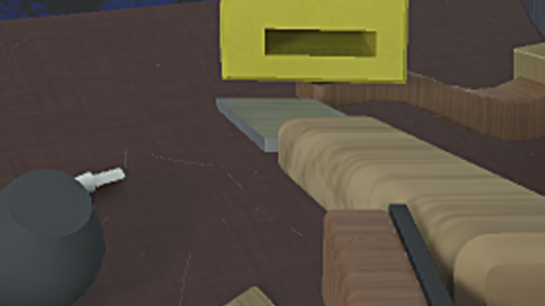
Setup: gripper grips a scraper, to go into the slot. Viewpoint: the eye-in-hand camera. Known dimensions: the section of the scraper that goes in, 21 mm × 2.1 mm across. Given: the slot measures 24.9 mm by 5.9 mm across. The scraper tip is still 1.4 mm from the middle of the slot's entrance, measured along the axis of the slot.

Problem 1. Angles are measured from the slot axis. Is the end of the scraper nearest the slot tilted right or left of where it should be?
left

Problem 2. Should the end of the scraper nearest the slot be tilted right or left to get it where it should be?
right

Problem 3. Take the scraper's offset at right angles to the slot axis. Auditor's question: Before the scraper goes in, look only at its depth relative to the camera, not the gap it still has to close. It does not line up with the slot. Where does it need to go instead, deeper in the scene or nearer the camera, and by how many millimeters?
Nearer the camera, 8.1 mm

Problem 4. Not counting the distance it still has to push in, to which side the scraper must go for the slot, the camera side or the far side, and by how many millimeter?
To the camera side, 8.1 mm.

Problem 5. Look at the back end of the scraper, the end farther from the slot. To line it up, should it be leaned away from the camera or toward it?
Away

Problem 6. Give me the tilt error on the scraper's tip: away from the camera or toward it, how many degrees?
Away from the camera, 8°

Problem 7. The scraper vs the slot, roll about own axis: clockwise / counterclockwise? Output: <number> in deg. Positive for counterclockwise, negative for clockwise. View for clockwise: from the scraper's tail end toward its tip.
0

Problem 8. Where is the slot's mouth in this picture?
(320, 43)

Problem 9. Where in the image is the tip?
(261, 100)

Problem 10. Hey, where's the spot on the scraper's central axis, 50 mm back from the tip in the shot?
(310, 132)

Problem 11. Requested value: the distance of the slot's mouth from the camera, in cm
24.0 cm

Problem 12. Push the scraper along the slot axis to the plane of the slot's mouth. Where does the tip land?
(260, 98)

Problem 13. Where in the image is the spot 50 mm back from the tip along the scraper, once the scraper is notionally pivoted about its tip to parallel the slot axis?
(277, 189)
